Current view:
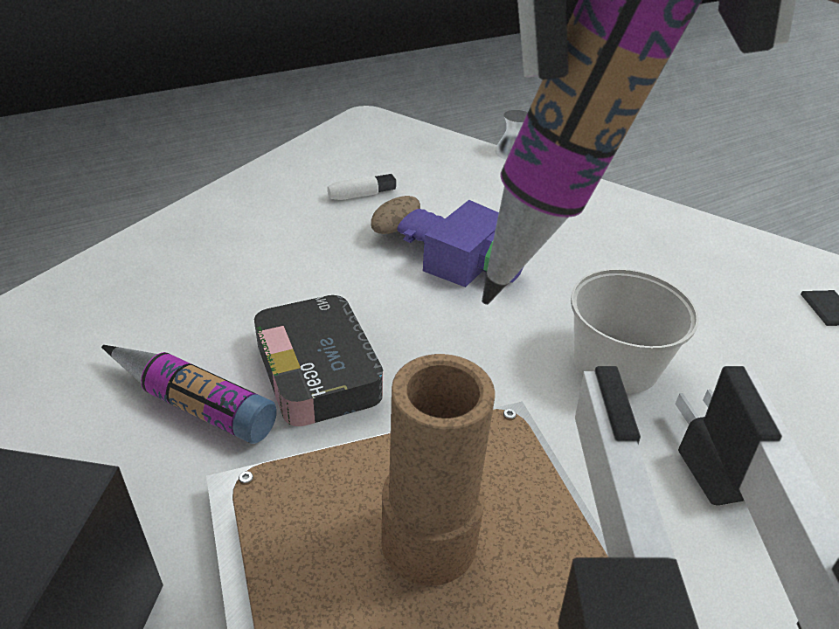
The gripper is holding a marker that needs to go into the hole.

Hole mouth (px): (443, 388)
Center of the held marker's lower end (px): (485, 301)
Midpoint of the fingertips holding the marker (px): (645, 43)
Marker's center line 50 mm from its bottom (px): (586, 102)
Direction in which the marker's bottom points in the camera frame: [-0.31, 0.71, 0.63]
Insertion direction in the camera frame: [-0.04, 0.77, 0.64]
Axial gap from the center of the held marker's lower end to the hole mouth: 30 mm
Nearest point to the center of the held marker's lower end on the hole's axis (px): (452, 297)
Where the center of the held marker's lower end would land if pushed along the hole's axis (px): (473, 393)

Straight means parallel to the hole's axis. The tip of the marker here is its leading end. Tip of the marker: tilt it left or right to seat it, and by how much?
Right by 15°

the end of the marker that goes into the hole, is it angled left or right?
left

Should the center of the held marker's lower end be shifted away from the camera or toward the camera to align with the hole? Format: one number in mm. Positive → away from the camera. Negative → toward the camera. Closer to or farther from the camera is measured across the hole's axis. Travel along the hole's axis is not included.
0

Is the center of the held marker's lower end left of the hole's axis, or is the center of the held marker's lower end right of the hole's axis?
Right
